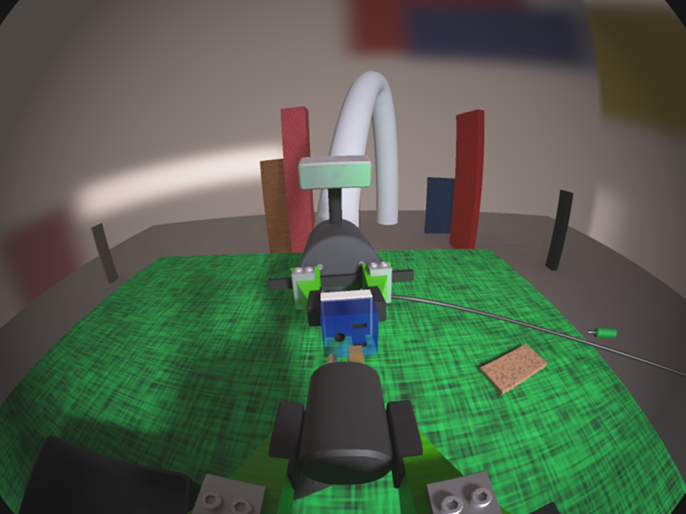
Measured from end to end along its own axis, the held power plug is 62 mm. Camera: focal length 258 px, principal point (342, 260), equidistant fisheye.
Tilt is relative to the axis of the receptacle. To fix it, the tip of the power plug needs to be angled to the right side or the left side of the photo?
It needs to be angled to the left side.

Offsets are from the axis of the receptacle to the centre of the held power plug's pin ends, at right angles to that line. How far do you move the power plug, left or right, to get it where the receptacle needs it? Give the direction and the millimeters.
4.4 mm right

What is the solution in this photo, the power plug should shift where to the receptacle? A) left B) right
B

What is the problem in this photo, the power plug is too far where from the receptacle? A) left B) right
A
